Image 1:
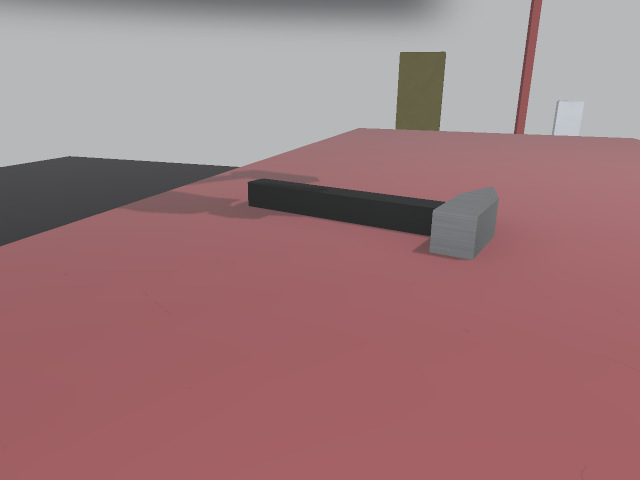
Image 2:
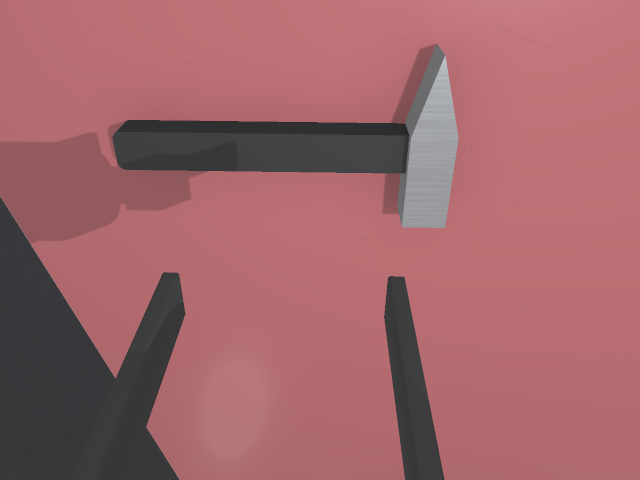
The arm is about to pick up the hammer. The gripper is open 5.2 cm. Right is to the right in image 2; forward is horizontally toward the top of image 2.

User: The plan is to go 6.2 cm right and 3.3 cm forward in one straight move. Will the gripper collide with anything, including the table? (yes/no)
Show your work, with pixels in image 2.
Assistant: Path of the gripper's tip: (284, 293) to (557, 178)
Height above the table: 15.8 cm to 15.8 cm
Nothing is in the way.
Answer: no
